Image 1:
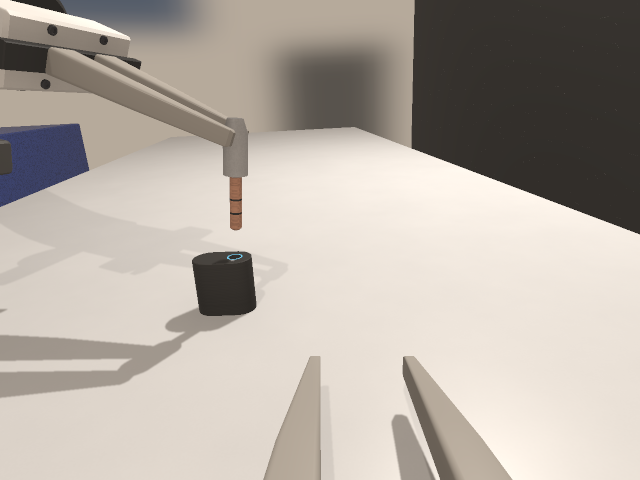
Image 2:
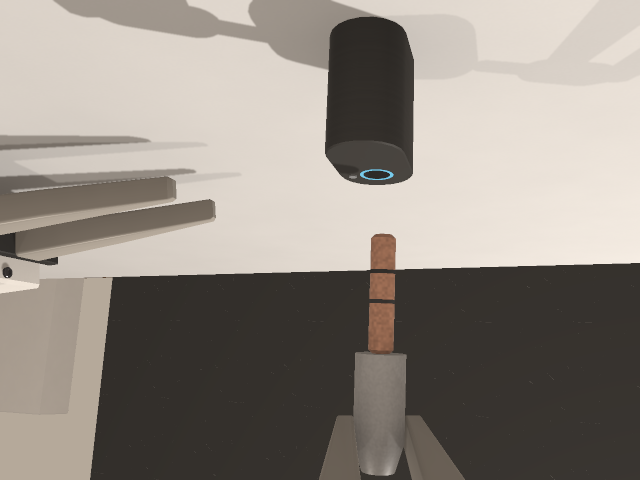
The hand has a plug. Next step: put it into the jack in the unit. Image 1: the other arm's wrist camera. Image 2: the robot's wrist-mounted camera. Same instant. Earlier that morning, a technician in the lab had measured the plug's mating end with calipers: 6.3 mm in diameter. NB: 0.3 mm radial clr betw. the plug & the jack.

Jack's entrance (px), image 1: (234, 256)
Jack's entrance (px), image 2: (376, 174)
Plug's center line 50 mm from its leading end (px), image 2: (378, 435)
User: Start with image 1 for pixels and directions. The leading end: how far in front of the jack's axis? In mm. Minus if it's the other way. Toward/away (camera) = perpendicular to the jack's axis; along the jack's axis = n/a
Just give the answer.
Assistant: -1.3
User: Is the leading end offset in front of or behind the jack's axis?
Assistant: Behind
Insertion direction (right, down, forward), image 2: [0.04, -0.98, 0.21]
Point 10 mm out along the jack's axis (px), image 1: (232, 239)
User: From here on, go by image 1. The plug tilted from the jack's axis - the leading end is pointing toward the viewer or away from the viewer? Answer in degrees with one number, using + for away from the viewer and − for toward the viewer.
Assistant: +3
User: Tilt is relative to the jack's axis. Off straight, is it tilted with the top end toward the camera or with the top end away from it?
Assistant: Top toward
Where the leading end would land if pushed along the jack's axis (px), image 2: (384, 176)
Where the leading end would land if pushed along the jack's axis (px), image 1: (238, 255)
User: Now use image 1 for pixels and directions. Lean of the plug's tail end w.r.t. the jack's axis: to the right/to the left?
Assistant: Right
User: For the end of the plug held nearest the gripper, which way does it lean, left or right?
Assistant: right
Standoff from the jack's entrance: 15.5 mm
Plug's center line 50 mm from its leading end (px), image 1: (235, 135)
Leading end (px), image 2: (383, 234)
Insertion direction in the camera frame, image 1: [0.04, 0.95, 0.32]
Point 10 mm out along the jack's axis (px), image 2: (375, 212)
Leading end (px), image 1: (235, 229)
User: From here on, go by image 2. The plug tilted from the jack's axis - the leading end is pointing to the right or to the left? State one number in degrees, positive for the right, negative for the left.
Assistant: 0
